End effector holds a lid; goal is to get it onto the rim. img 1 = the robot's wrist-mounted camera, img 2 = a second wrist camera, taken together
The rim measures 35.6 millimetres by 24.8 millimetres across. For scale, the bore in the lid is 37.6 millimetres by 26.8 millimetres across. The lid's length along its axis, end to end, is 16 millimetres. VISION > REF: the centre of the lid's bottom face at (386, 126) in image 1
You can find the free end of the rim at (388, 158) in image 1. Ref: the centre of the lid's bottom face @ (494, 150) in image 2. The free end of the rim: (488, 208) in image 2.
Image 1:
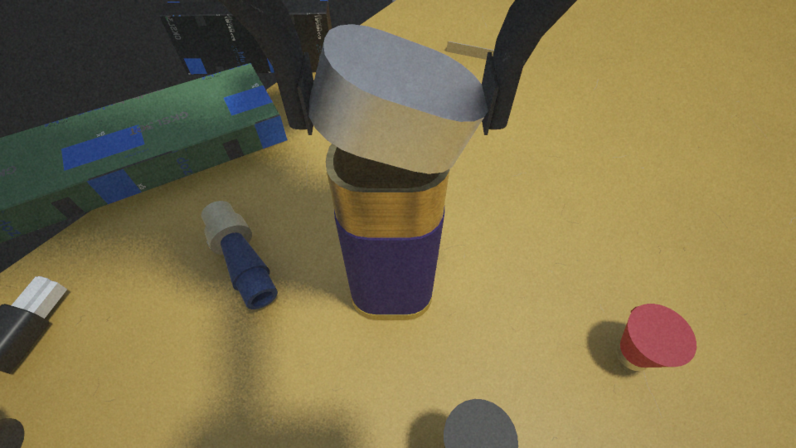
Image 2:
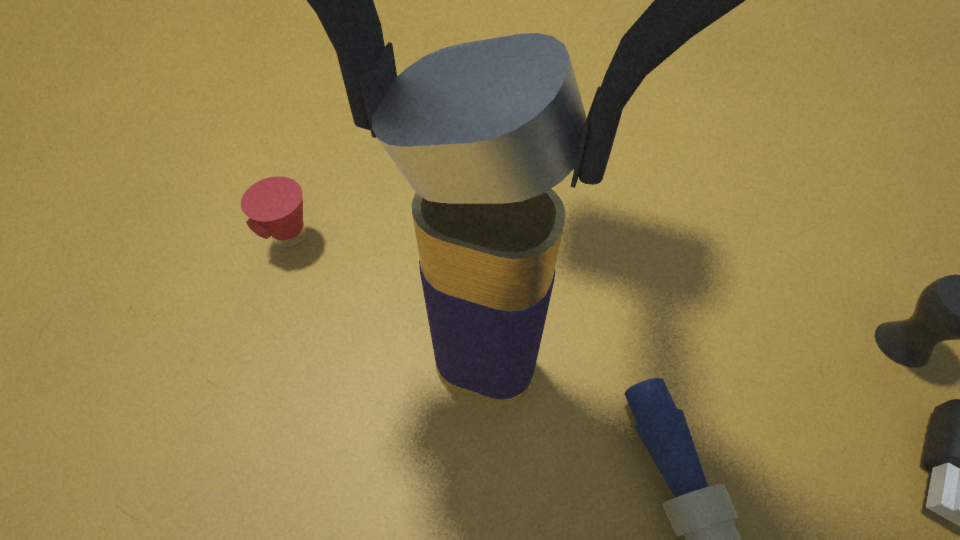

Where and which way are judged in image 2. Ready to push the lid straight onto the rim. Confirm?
Not yet. Tilt the lid's top 22° right, pivoting on its bottom. Move the lid 1 mm left and 3 mm to the near side. Then guide it straight on.

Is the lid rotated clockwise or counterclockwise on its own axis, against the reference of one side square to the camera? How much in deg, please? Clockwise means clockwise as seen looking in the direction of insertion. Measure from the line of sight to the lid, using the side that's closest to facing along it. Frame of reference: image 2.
36° clockwise

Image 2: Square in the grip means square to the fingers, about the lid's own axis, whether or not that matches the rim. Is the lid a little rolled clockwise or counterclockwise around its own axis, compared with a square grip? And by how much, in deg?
1° counterclockwise
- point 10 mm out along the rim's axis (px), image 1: (387, 132)
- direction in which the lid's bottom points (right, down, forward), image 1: [-0.36, 0.61, 0.71]
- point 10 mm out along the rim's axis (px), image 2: (488, 177)
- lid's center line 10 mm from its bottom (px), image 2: (476, 114)
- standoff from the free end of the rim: 15 mm
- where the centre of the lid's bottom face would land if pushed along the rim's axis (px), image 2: (492, 199)
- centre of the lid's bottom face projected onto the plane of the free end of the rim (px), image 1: (387, 166)

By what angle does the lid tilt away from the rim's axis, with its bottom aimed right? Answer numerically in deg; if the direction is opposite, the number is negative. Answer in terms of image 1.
-21

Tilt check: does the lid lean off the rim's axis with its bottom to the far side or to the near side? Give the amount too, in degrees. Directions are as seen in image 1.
6° to the near side

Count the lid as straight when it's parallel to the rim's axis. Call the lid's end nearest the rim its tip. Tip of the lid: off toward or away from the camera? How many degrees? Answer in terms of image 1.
Toward, 6°
